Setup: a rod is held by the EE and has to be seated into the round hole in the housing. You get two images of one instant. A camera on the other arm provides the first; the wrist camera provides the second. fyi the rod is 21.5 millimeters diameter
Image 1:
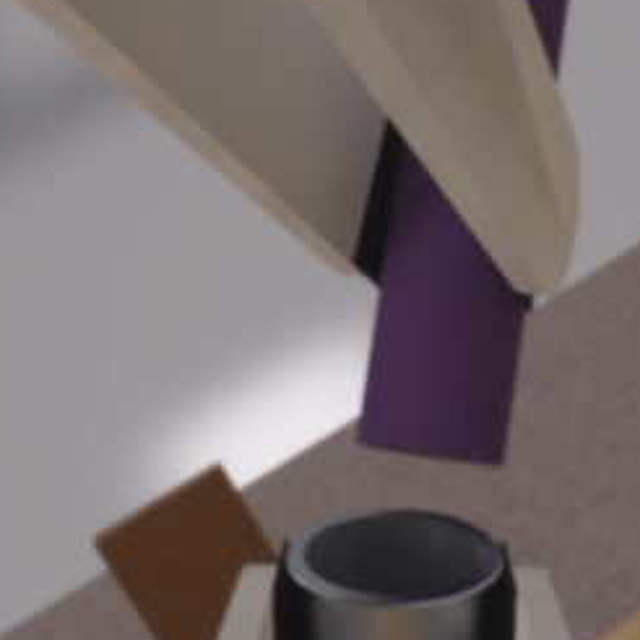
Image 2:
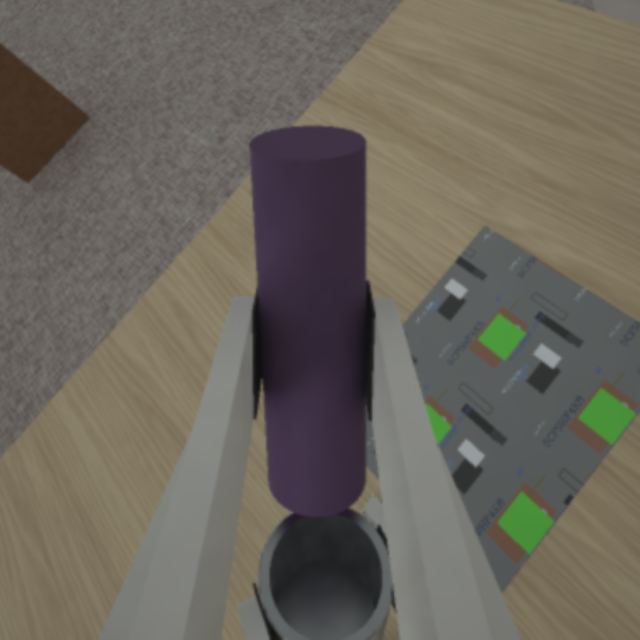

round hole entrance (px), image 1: [394, 551]
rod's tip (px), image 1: [429, 454]
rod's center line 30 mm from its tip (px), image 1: [459, 250]
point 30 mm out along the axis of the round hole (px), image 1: [395, 325]
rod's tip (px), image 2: [317, 476]
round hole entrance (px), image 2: [325, 573]
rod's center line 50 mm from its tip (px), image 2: [311, 272]
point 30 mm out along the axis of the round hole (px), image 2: [326, 520]
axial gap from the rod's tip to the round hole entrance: 7.4 mm
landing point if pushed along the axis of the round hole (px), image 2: [317, 490]
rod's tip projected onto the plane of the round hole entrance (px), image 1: [428, 503]
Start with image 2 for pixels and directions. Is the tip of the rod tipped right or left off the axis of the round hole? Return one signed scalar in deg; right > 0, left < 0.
1
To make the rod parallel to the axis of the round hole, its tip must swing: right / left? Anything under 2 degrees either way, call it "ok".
ok
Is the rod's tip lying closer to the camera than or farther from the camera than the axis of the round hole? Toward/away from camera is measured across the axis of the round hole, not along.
farther
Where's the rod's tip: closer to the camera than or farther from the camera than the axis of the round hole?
farther
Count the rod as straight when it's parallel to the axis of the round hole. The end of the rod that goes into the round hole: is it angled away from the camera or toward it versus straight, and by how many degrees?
Toward the camera, 25°
